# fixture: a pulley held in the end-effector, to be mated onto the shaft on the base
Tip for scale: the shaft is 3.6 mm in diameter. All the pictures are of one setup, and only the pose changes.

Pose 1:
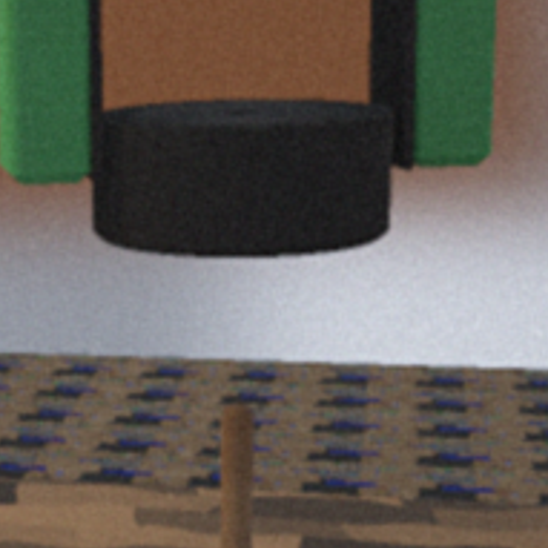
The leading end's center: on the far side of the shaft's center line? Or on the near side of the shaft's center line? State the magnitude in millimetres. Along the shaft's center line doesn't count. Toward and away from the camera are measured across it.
0 mm
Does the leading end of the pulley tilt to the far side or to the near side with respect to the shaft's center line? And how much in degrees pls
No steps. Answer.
0°
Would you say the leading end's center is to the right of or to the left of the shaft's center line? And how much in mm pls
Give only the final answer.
0 mm
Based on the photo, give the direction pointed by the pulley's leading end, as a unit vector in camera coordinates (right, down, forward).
[0.04, 0.98, 0.21]

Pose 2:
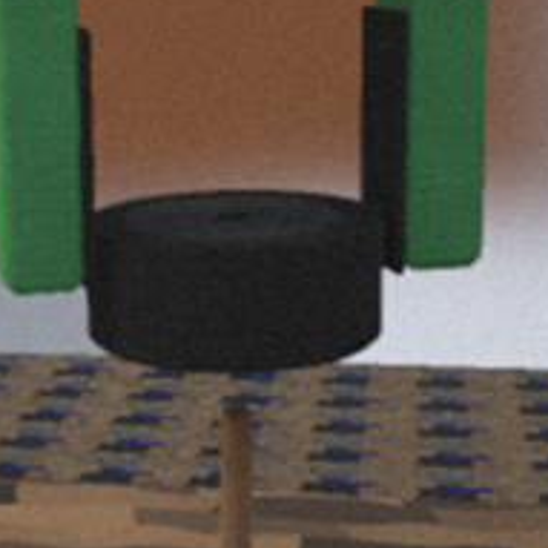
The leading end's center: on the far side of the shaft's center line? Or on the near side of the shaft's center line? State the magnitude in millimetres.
near side, 1 mm
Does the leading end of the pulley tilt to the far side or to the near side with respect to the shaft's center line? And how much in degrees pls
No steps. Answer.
far side, 3°
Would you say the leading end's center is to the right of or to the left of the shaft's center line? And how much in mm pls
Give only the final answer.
left, 1 mm
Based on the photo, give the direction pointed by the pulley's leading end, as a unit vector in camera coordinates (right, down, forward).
[0.06, 0.97, 0.25]

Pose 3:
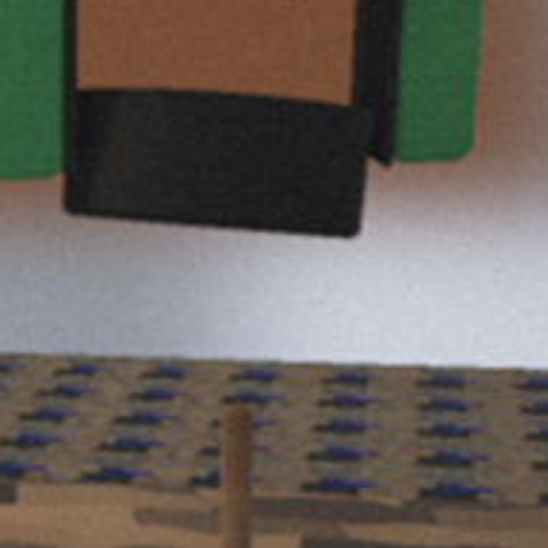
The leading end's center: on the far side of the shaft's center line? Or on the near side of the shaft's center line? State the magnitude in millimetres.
near side, 4 mm
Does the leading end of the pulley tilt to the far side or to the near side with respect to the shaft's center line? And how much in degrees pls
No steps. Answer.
near side, 10°
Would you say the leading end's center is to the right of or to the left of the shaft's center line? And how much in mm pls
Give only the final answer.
left, 3 mm
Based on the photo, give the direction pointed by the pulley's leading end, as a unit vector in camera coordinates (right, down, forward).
[-0.09, 0.99, 0.06]

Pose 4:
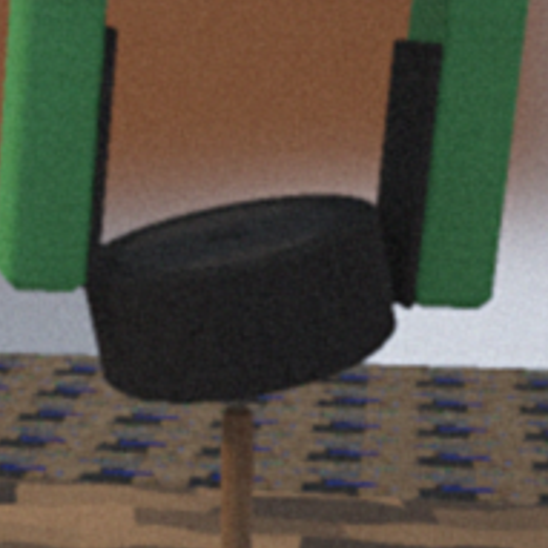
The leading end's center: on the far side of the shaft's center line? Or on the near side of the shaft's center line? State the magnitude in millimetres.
near side, 4 mm
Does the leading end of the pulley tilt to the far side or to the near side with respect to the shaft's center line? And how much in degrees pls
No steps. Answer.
far side, 4°
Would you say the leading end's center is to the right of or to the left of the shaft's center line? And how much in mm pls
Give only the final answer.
right, 1 mm
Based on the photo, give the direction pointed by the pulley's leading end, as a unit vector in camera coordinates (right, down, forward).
[0.24, 0.94, 0.23]

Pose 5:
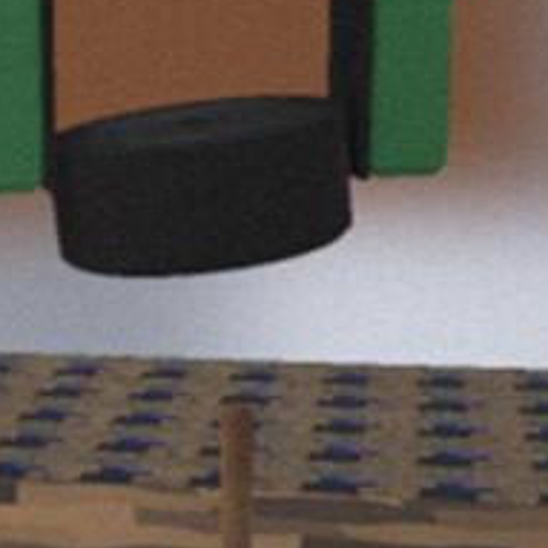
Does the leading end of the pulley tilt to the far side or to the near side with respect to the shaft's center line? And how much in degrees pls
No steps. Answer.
far side, 3°
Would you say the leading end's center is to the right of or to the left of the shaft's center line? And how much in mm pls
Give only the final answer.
left, 4 mm
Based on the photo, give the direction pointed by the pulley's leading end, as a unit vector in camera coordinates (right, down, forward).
[0.15, 0.96, 0.24]

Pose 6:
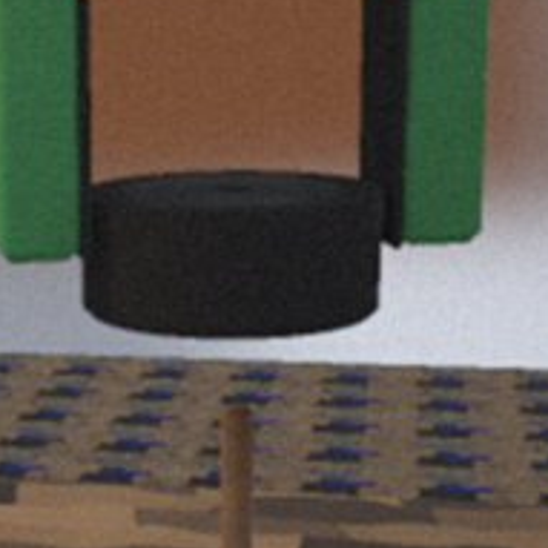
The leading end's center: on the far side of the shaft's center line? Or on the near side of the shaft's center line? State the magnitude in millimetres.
near side, 2 mm
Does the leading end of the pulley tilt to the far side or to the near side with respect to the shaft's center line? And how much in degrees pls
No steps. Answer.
0°
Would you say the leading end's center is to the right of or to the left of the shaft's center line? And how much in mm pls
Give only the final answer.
left, 1 mm
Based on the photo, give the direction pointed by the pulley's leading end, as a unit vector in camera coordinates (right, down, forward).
[0.04, 0.98, 0.21]

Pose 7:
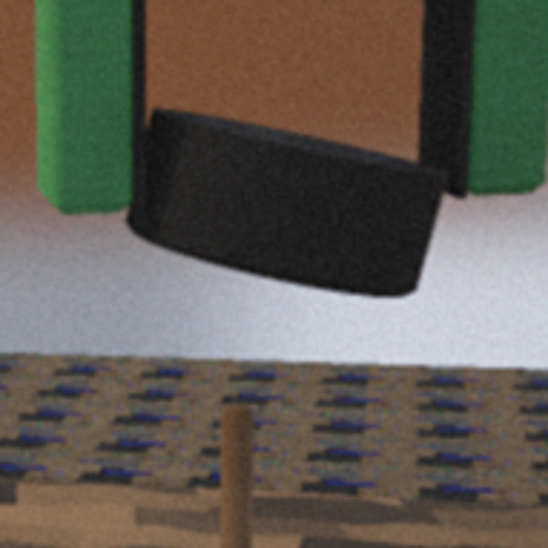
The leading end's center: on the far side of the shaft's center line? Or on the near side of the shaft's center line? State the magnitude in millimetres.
near side, 2 mm
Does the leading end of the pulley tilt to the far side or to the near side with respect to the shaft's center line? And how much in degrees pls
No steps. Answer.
near side, 3°
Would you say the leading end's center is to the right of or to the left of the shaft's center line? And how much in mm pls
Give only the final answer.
right, 3 mm
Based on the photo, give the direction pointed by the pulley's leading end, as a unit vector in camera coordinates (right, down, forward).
[-0.20, 0.96, 0.20]

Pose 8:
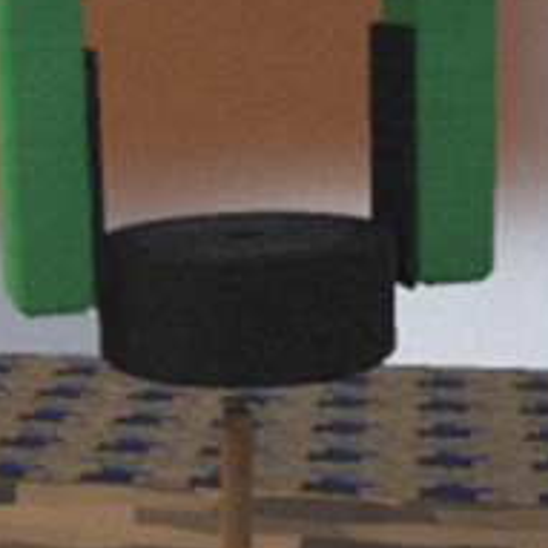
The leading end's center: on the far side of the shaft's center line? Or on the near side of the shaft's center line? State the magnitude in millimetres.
near side, 2 mm
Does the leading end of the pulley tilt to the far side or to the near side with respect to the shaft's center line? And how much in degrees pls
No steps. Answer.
0°
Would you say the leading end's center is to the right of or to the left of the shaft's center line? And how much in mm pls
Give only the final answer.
right, 1 mm
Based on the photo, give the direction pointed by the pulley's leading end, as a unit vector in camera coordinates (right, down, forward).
[0.07, 0.97, 0.21]
